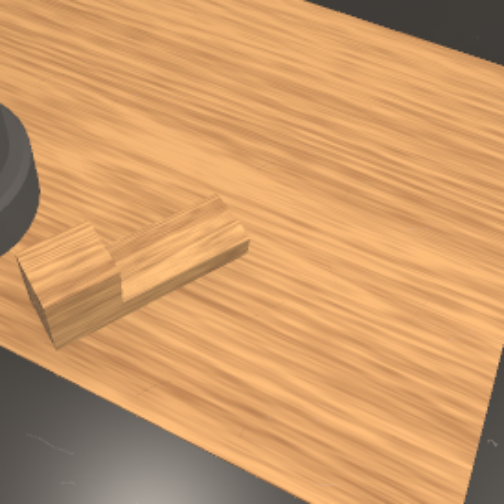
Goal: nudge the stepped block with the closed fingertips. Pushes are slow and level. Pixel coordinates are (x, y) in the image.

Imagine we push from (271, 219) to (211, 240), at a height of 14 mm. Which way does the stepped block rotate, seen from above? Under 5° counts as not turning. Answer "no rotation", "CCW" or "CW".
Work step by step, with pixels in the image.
In the image, it goes mostly left.
The center of mass is at (114, 271). Projected to the push's height, it's at (115, 275).
The push's line passes through the center of mass.
Pushing left, through the center of mass, slides it with almost no turn.
Answer: no rotation
